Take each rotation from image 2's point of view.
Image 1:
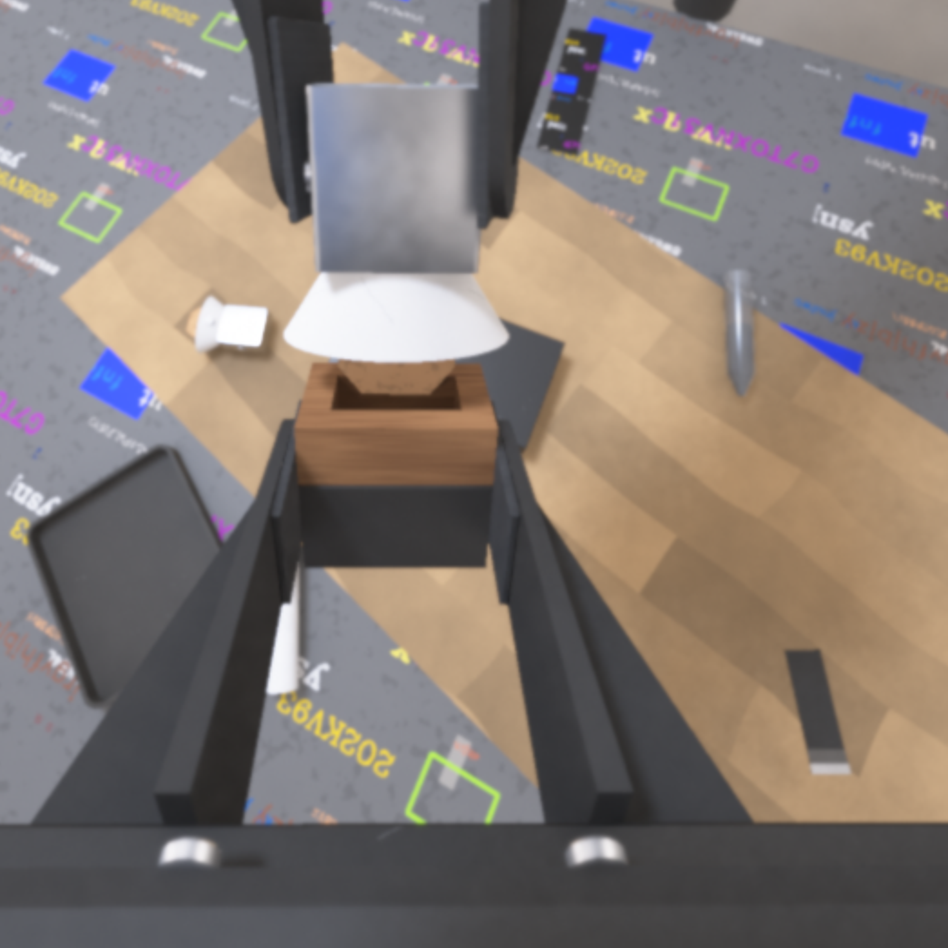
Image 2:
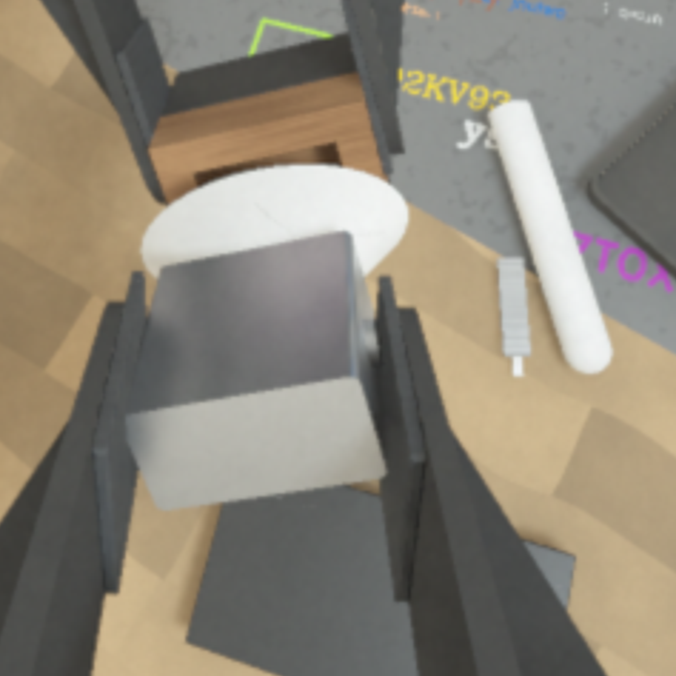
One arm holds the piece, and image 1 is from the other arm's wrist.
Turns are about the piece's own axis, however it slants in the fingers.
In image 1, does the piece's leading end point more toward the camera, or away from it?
Away

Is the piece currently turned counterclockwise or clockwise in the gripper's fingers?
Counterclockwise

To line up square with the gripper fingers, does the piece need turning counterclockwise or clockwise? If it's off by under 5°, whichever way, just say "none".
Clockwise
